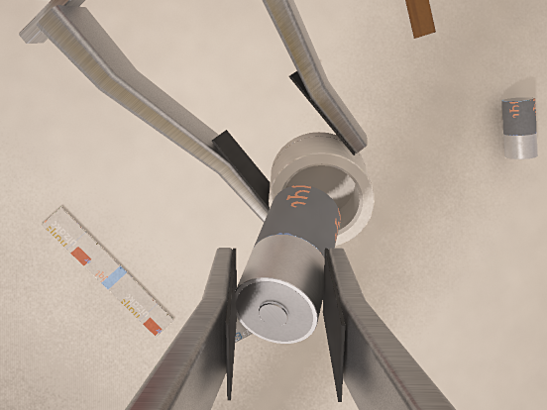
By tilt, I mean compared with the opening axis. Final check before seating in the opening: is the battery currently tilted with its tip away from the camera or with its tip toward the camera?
It is tilted with its tip 8.1° toward the camera.

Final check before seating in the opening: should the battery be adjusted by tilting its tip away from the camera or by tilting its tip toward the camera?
It should be adjusted by tilting its tip 8.1° away from the camera.

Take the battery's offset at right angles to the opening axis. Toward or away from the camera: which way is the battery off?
Away from the camera

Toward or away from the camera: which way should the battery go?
Toward the camera

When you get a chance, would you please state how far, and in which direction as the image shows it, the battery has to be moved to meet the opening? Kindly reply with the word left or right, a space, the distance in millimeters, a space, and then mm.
right 6 mm

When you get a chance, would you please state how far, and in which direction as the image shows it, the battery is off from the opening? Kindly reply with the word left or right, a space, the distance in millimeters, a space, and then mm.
left 6 mm

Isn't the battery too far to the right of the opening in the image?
No

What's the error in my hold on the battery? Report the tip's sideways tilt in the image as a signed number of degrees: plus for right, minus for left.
12.7°

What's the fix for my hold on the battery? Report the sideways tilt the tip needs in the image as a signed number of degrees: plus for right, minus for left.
-12.7°
